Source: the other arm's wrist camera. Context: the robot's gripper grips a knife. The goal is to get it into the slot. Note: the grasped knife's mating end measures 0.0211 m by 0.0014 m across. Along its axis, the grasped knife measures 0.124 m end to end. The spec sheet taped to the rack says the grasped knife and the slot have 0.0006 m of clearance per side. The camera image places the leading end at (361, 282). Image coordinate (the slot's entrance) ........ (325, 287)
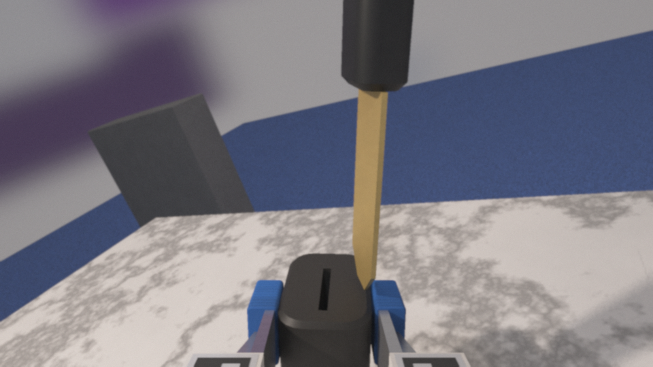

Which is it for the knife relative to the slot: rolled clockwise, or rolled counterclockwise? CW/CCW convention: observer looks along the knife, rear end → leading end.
counterclockwise
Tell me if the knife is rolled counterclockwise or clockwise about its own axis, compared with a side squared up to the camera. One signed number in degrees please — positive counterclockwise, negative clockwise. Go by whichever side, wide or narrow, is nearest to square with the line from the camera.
17
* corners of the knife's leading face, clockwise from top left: (357, 275), (359, 275), (366, 289), (364, 289)
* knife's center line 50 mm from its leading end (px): (370, 118)
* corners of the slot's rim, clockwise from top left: (323, 268), (331, 268), (327, 310), (318, 310)
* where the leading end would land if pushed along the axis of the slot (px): (361, 288)
